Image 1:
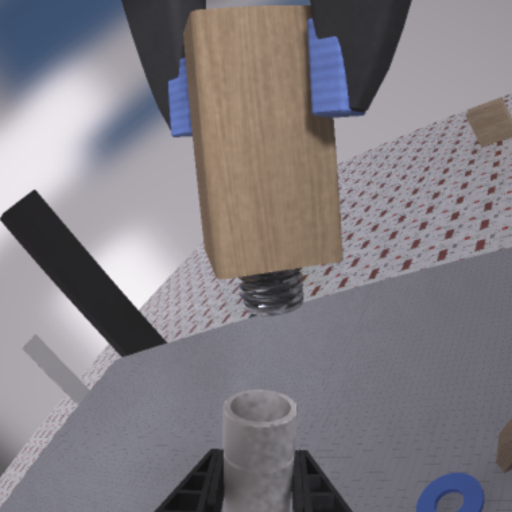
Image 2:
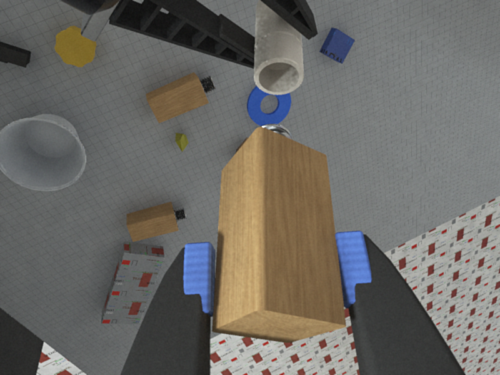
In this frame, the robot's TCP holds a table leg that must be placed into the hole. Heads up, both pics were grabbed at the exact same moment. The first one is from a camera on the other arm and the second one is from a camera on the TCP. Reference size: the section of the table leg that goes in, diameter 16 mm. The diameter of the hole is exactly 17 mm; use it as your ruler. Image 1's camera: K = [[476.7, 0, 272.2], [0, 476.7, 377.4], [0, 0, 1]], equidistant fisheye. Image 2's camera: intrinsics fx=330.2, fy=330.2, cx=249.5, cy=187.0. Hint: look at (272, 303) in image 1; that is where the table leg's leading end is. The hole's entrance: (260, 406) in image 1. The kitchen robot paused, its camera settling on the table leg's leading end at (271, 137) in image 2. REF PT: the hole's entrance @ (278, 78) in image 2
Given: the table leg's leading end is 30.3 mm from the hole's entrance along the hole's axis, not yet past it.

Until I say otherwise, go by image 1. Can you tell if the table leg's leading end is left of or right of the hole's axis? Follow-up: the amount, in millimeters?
2.1 mm right
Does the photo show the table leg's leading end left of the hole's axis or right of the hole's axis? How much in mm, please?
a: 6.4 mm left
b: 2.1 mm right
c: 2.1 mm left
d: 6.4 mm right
b
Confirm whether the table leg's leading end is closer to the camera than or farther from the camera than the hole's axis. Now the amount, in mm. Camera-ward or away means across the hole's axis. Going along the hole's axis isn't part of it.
2.1 mm closer
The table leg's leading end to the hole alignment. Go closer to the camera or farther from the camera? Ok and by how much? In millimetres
2.1 mm farther
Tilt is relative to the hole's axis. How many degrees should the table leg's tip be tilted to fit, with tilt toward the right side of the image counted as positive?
-7°
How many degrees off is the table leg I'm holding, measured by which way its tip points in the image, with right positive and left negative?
7°
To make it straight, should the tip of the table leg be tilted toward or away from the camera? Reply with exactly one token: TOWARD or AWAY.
TOWARD
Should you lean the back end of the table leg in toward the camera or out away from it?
away
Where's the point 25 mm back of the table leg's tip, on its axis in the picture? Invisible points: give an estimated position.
(264, 204)
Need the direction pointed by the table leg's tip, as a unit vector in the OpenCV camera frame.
[0.08, 0.85, 0.53]
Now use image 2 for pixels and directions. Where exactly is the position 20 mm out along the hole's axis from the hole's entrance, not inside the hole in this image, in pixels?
(279, 116)
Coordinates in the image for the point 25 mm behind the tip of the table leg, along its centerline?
(273, 191)
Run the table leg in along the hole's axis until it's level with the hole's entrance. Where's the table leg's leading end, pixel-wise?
(271, 78)
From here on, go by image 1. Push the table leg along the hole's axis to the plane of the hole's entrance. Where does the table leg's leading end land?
(268, 410)
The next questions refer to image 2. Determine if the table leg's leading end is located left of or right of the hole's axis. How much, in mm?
3.0 mm left
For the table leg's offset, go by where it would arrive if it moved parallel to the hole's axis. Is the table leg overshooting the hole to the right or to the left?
left
